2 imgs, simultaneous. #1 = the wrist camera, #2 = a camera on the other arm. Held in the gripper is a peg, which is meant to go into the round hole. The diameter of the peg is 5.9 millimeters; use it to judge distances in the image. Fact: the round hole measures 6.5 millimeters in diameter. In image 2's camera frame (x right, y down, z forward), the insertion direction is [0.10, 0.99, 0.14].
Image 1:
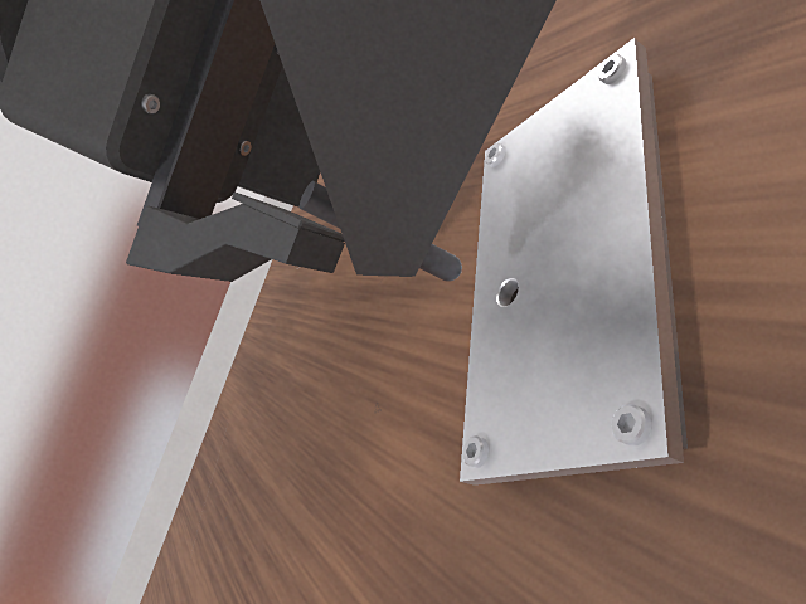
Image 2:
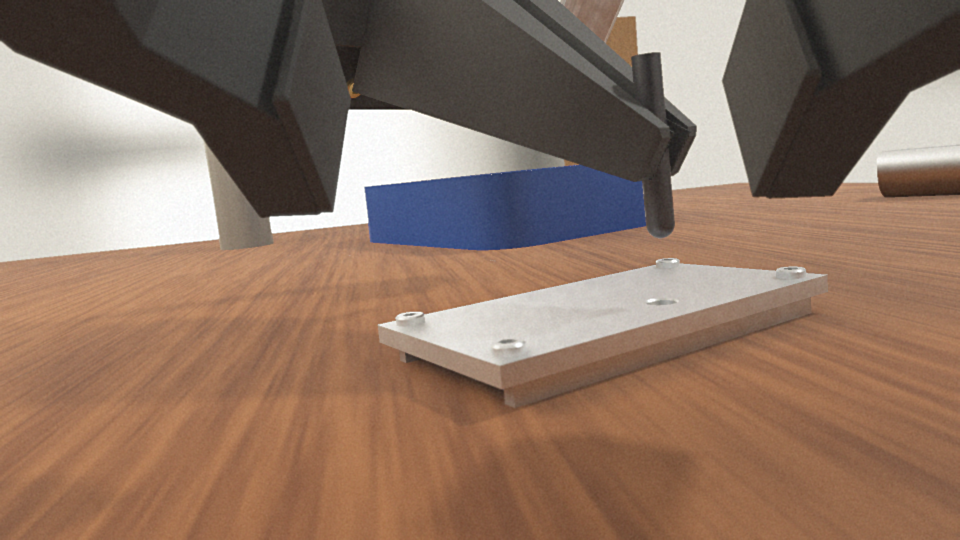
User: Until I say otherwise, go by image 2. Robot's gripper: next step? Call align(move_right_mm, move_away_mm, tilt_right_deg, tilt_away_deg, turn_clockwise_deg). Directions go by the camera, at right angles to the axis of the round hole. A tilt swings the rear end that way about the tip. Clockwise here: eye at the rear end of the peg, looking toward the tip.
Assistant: align(-0.8, 0.2, 1, 1, 0)

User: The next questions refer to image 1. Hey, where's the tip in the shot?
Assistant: x=458, y=272

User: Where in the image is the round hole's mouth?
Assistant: x=507, y=292

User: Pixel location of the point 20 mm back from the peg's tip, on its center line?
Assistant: x=383, y=234

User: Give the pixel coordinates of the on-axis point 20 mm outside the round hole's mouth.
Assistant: x=438, y=259

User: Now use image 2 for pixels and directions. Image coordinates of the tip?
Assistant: x=661, y=237

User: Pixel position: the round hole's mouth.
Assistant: x=661, y=301

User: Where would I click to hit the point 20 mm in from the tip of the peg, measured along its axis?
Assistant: x=653, y=142

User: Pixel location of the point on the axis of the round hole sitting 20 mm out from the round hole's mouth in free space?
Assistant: x=655, y=208

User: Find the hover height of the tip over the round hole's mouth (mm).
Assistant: 14

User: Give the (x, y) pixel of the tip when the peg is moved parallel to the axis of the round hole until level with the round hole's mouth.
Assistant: x=665, y=301

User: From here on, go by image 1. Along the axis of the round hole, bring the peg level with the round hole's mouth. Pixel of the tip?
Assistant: x=505, y=295
